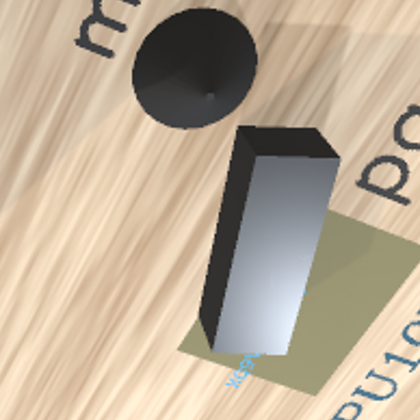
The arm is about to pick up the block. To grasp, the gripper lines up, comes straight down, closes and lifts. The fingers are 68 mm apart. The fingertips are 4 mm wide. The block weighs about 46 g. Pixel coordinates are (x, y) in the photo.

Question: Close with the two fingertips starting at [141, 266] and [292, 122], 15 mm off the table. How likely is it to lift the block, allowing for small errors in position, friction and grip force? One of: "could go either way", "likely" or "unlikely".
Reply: unlikely
